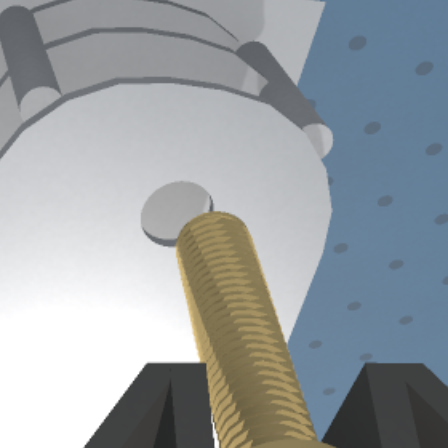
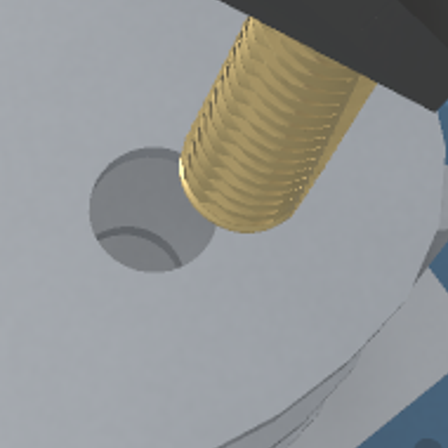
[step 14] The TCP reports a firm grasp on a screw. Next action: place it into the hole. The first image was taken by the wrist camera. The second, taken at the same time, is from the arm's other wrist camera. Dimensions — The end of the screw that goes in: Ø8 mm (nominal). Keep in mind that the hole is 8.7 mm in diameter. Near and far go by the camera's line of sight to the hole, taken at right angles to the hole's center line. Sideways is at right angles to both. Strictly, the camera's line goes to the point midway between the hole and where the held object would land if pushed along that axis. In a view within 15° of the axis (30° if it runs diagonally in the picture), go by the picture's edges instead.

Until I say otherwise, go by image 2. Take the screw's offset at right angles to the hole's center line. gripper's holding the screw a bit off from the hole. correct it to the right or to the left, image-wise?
to the left

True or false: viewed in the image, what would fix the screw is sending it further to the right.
False

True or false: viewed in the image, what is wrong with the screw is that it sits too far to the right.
True

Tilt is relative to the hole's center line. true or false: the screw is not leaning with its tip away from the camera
true

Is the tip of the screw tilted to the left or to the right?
The tip is tilted to the left.

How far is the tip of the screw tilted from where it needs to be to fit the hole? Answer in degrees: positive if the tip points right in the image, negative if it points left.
-2.9°

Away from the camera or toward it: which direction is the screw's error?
Toward the camera.
